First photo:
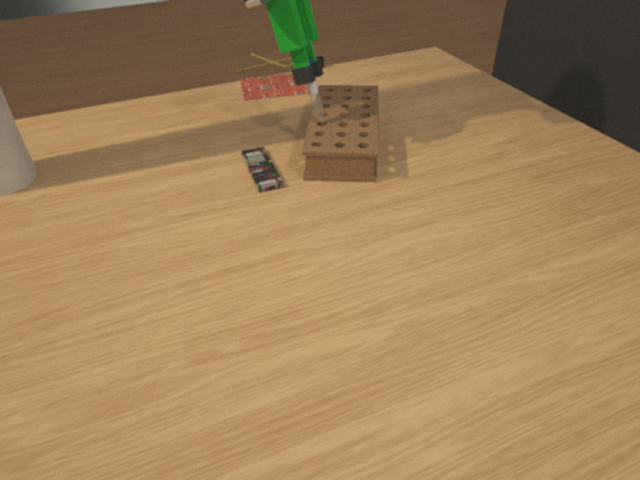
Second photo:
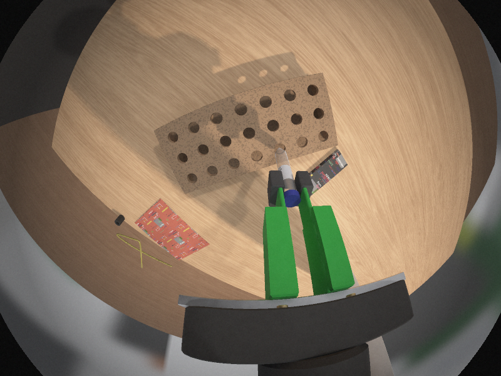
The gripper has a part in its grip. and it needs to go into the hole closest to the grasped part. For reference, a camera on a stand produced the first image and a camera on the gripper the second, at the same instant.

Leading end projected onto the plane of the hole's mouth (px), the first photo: x=322, y=123
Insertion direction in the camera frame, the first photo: [0.03, 0.77, 0.64]
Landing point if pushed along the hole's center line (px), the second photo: x=278, y=148
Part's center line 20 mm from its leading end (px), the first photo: x=317, y=106
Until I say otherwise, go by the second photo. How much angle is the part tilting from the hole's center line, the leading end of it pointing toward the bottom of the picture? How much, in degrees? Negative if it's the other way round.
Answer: -17
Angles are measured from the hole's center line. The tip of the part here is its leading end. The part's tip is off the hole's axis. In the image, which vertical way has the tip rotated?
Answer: Up
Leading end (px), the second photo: x=279, y=148
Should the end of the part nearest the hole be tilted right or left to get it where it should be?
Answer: left
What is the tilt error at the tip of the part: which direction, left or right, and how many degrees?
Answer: Right, 2°
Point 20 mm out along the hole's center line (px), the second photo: x=283, y=153
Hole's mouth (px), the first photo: x=321, y=123
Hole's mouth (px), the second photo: x=279, y=148
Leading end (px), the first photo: x=322, y=122
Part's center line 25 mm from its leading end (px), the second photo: x=282, y=162
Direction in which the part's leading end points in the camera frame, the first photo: [0.27, 0.83, 0.49]
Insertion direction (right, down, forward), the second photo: [-0.04, -0.46, 0.89]
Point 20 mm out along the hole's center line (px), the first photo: x=321, y=108
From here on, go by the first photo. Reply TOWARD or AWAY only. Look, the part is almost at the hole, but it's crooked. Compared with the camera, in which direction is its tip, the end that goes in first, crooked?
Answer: TOWARD
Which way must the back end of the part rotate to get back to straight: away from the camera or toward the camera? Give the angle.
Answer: Toward the camera, 9°
